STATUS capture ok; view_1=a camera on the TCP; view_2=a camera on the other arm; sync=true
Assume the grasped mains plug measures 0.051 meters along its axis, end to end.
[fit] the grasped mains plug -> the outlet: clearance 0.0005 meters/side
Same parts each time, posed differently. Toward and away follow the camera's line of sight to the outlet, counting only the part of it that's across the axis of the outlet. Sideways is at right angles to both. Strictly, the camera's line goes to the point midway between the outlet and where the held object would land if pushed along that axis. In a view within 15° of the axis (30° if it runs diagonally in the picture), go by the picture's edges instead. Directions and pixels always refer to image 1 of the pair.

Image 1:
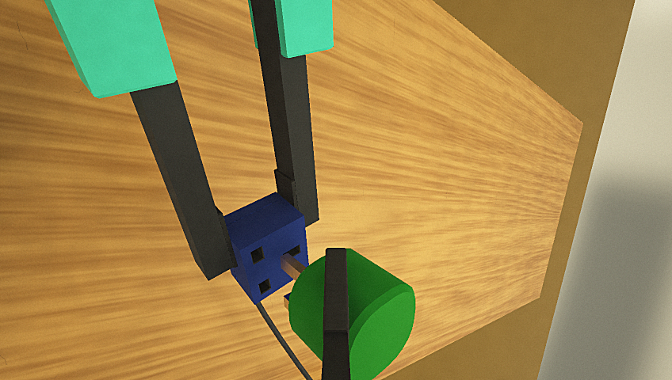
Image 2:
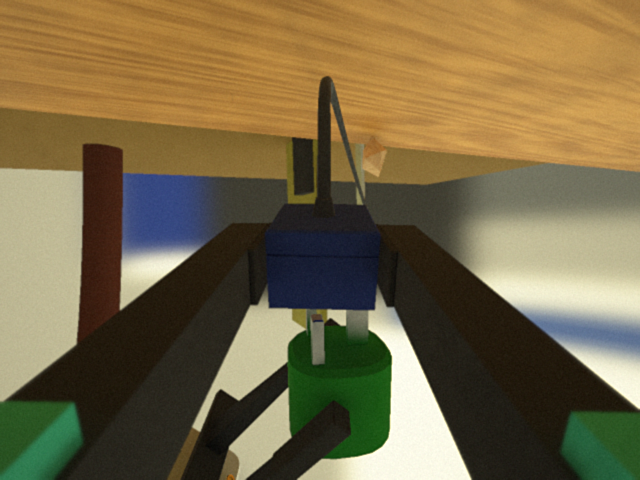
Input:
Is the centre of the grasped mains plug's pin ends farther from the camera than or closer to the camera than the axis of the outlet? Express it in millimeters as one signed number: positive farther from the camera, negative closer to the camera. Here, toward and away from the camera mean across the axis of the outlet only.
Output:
4.7

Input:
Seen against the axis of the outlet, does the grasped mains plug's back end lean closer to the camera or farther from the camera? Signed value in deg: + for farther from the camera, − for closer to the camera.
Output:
-8

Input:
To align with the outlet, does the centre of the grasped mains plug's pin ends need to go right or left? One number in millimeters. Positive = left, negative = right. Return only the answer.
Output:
4.6

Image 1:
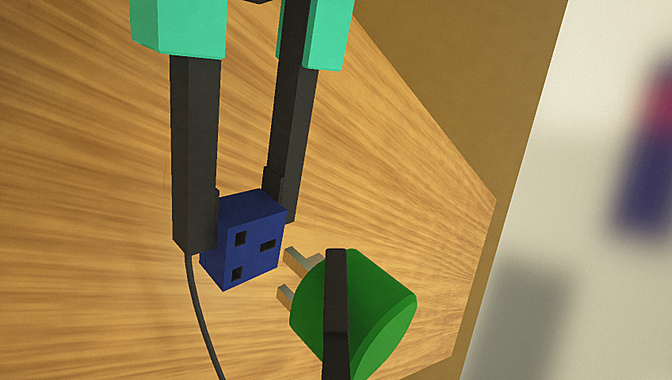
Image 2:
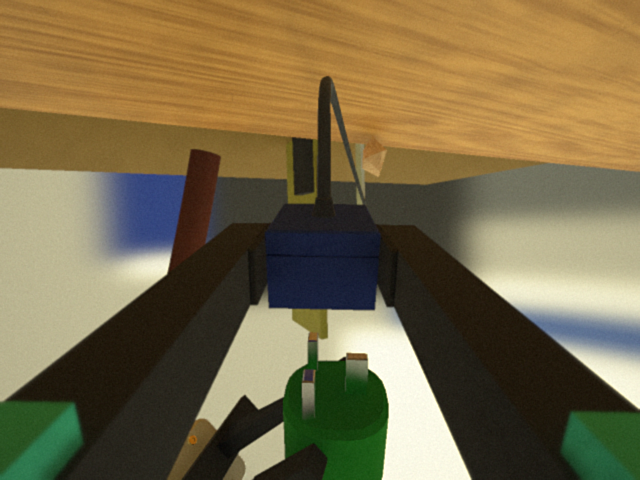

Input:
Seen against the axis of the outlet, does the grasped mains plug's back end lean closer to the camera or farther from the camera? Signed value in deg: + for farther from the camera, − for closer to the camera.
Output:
0

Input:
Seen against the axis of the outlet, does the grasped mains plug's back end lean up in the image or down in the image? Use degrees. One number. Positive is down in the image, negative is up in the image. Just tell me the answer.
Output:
0

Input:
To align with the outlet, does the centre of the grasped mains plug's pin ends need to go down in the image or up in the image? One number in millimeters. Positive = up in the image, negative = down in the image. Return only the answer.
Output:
-9.4

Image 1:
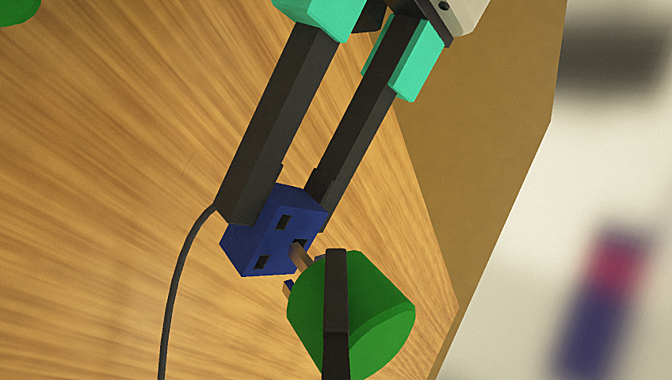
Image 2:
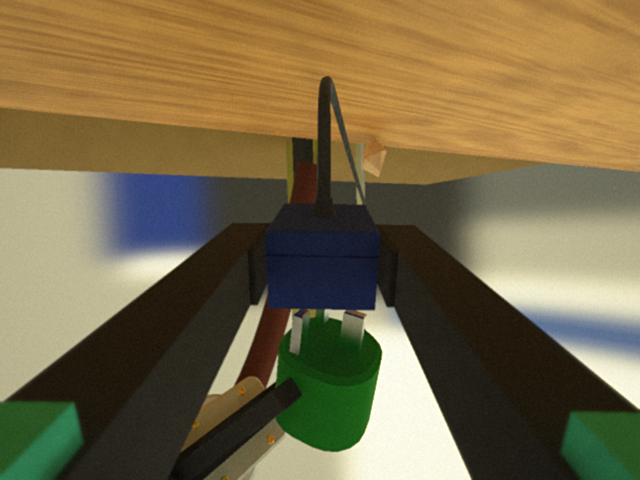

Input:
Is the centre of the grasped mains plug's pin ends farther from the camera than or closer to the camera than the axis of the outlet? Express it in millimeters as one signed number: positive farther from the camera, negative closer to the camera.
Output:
5.7

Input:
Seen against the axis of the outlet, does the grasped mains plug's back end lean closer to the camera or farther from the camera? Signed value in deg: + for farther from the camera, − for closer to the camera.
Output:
-5

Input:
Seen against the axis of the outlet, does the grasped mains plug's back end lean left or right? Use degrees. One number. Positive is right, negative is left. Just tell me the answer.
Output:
-3

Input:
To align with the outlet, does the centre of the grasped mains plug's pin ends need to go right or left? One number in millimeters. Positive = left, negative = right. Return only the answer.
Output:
1.2

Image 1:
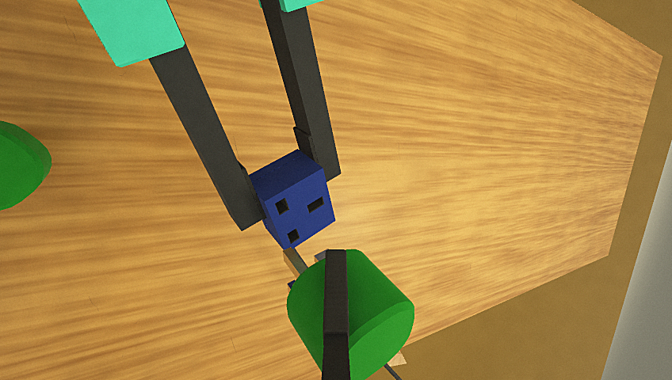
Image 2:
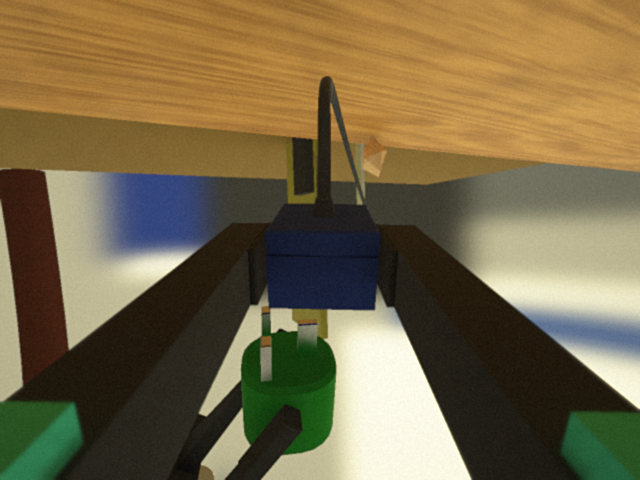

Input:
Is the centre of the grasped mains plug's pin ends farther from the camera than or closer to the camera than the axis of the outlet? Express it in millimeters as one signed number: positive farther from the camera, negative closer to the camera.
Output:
2.8

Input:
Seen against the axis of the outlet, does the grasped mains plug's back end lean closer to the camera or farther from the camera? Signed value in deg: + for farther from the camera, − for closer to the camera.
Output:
0

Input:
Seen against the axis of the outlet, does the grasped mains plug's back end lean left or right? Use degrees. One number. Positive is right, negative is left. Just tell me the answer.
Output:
-2

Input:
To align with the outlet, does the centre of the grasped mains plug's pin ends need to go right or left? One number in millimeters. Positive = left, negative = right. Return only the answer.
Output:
-15.0

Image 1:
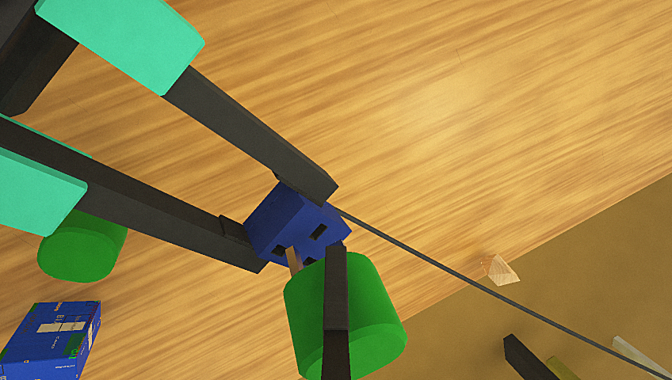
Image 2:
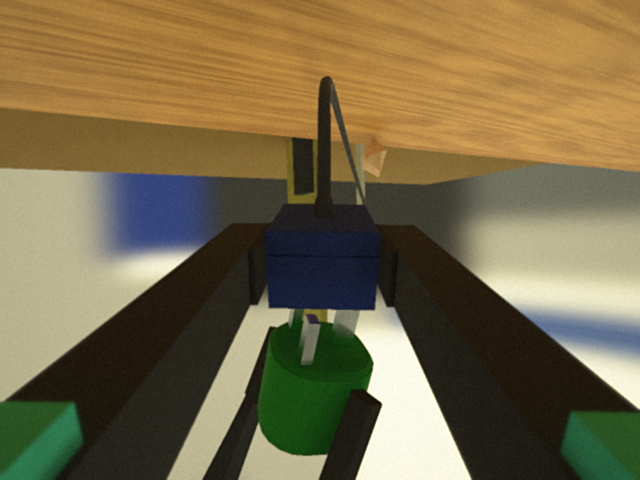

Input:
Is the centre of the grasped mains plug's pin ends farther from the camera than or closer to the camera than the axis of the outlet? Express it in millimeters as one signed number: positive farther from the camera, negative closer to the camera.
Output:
-1.0

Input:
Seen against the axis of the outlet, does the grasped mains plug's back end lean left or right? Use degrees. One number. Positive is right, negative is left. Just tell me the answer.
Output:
-12

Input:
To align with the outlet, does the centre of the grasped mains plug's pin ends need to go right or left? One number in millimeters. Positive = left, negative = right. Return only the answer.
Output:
2.9
